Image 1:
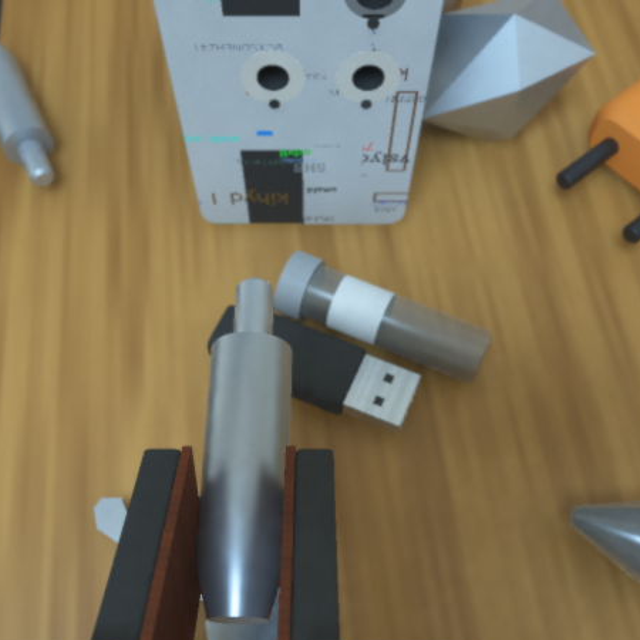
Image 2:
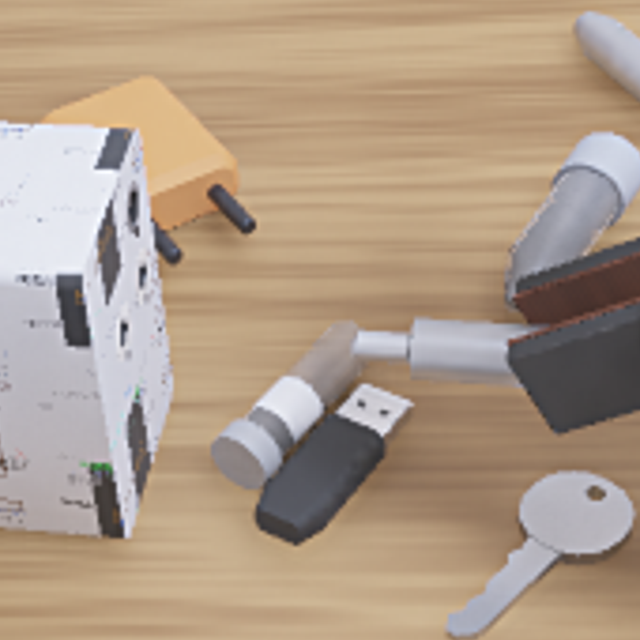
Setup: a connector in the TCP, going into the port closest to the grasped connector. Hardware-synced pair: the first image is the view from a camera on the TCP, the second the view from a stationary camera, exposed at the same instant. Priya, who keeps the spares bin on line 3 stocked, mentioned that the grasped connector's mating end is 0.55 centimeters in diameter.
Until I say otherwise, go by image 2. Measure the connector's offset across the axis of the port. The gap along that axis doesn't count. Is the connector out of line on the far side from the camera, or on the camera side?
On the camera side, 2 mm.

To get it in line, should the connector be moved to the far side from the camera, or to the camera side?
To the far side from the camera, 2 mm.

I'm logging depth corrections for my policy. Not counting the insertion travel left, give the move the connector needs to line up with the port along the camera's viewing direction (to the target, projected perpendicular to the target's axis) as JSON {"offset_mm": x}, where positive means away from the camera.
{"offset_mm": 2}

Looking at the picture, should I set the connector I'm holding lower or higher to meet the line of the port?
lower

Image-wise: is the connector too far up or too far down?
Too far up
